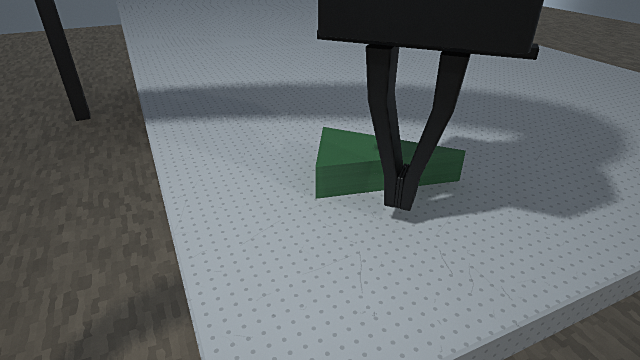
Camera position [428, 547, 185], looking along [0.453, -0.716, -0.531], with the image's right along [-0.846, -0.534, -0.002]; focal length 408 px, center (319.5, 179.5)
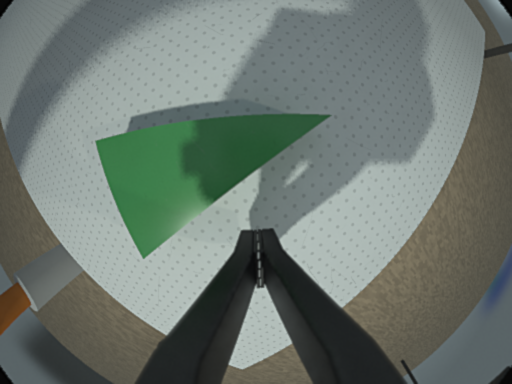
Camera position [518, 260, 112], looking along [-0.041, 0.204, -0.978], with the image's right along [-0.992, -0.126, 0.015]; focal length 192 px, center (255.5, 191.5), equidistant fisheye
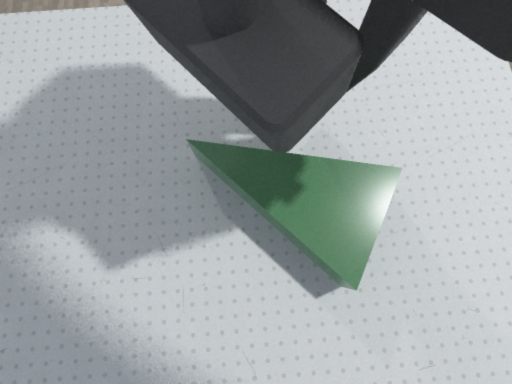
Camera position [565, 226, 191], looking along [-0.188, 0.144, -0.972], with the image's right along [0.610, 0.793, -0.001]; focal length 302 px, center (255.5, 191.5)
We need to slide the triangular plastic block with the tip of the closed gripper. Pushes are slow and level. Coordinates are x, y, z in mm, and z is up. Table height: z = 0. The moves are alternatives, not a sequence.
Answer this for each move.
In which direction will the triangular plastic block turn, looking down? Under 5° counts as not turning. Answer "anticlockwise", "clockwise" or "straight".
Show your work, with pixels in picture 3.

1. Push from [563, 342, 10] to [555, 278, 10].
Center of mass: [308, 201]
Path: [397, 148] to [313, 197]
Looking along the push, its line passes 1 mm right of the center of mass.
The fingertip meets that side 52° from head-on, so it slides along it, and the force ends up left of the center of mass.
That turns it clockwise.
Answer: clockwise

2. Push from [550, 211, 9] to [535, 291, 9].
Center of mass: [308, 201]
Path: [220, 259] to [308, 162]
Looking along the push, its line passes 16 mm left of the center of mass.
Pushing on the left turns it clockwise.
Answer: clockwise

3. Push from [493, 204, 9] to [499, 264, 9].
Center of mass: [308, 201]
Path: [156, 191] to [240, 144]
Looking along the push, its line passes 54 mm left of the center of mass.
Pushing on the left turns it clockwise.
Answer: clockwise
